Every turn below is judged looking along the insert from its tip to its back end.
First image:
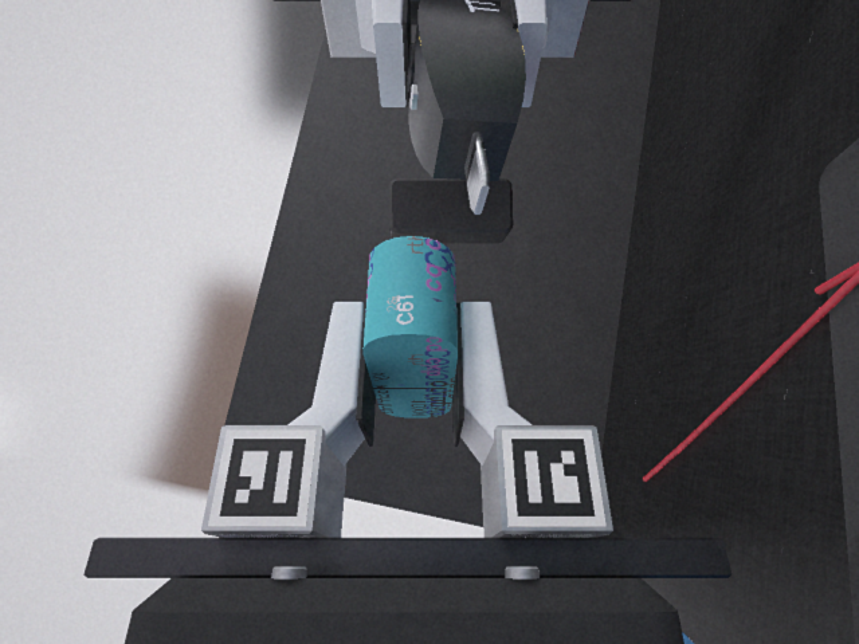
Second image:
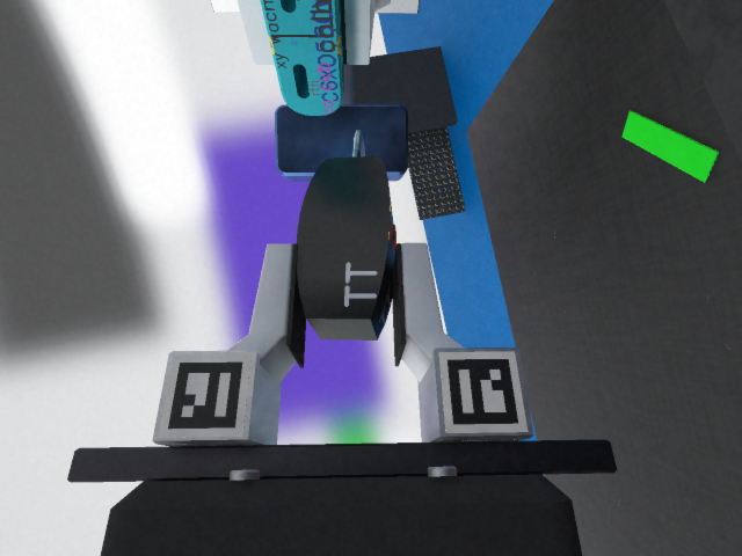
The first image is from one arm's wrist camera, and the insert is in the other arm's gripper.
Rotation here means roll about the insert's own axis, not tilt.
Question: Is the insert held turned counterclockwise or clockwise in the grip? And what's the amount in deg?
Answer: 7.5° clockwise

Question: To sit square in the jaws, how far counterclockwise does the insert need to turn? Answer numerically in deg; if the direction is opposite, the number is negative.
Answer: +7.5

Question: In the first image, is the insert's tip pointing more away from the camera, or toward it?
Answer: toward
